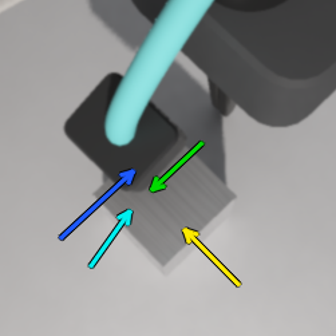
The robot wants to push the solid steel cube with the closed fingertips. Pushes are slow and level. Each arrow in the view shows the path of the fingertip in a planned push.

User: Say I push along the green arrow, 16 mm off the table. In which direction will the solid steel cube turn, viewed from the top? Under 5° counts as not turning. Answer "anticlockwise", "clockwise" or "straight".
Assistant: anticlockwise
